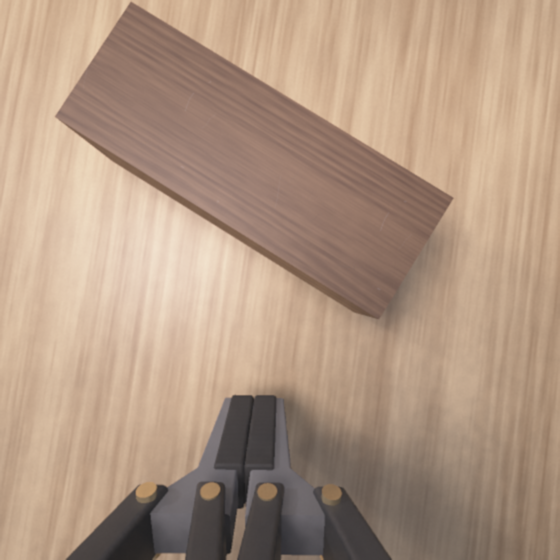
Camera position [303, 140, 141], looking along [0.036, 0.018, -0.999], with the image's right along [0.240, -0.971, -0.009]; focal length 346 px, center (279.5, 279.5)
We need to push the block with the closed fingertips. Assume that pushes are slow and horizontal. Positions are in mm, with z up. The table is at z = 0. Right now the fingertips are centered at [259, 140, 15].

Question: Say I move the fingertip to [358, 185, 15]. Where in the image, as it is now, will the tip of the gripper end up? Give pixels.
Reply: [201, 120]

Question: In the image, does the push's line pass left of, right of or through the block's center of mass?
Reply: Left of it

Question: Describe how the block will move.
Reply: It slides, and turns clockwise by about 20° (seen from above).

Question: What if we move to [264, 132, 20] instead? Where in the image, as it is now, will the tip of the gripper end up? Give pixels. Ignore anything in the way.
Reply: [280, 407]

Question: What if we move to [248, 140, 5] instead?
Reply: [249, 431]
